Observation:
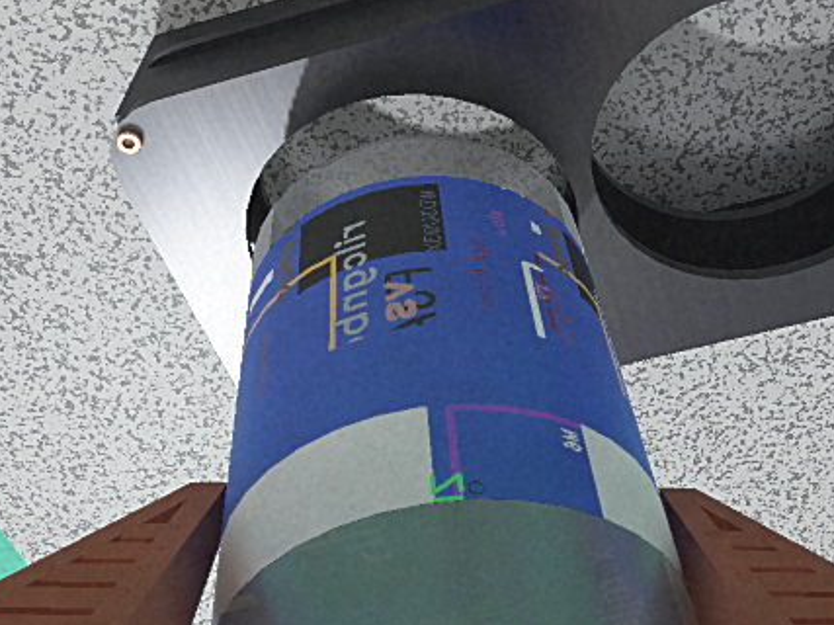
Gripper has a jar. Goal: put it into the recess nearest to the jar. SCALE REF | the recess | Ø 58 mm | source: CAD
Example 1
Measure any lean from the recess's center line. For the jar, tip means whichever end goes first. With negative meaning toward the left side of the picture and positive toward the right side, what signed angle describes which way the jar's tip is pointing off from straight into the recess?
-4°
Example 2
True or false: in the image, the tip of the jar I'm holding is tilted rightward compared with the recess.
False
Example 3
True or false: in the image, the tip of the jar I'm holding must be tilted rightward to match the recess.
True
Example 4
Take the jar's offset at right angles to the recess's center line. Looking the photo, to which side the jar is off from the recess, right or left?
Right
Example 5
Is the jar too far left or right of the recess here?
right
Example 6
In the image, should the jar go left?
Yes
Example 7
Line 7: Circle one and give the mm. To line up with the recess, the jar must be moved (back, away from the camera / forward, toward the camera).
Back, away from the camera, 3.4 mm
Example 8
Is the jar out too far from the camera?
No
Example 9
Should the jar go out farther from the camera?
Yes
